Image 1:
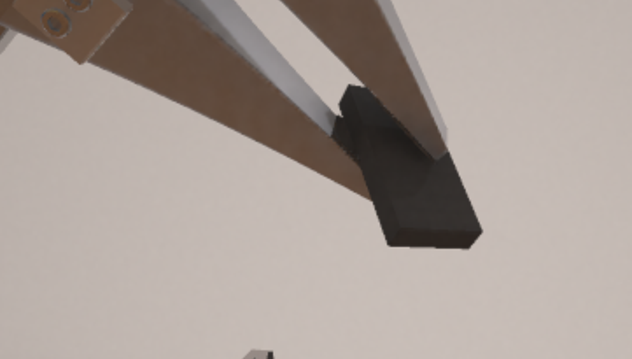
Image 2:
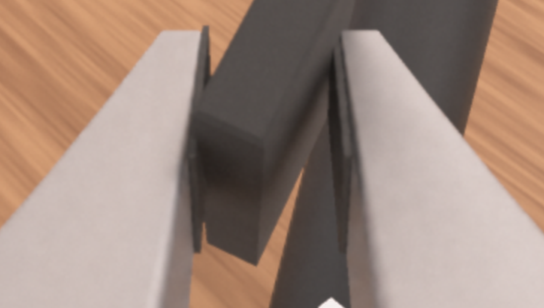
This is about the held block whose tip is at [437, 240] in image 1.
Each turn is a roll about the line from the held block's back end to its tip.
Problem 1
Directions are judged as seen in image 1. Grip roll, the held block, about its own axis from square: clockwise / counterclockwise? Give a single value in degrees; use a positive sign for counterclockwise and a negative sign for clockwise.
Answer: 25.1
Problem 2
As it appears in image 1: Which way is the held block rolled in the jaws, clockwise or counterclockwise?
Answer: Counterclockwise
